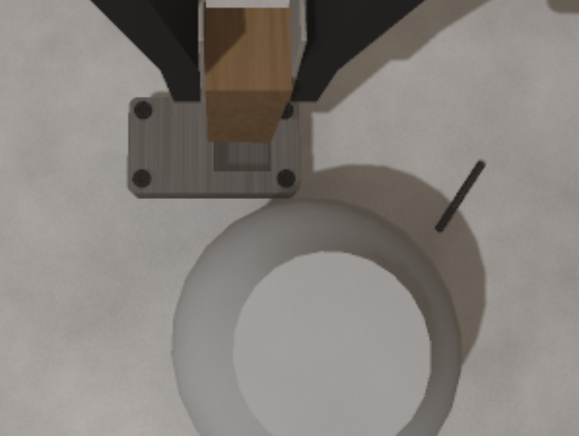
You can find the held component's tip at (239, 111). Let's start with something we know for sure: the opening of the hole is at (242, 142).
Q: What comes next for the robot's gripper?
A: Move the held component 2.5 mm right and 1.6 mm down in the image. Then slide it straight in.
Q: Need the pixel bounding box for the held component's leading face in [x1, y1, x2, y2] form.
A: [207, 81, 270, 142]
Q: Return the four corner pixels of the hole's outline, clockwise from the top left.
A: (213, 115), (270, 115), (271, 171), (213, 171)
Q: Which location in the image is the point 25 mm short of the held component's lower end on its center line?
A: (242, 91)
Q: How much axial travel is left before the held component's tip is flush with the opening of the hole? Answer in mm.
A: Can't tell exactly when looking along the axis: about 20 to 49 mm. A look from the side would help.
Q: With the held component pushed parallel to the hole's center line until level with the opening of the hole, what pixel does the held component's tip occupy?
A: (235, 138)
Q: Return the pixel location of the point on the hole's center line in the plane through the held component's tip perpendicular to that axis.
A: (247, 116)
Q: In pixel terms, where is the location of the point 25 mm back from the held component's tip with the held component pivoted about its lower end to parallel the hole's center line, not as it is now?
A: (241, 91)
